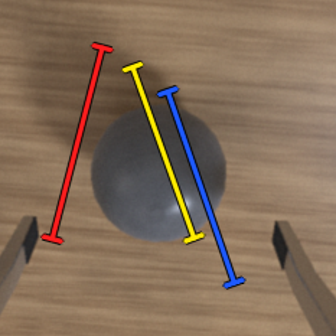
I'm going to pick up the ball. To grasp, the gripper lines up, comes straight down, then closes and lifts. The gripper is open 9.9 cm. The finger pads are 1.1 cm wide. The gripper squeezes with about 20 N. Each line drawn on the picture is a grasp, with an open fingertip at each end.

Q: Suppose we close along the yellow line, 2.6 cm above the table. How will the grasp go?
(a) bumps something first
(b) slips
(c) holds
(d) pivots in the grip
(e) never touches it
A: c
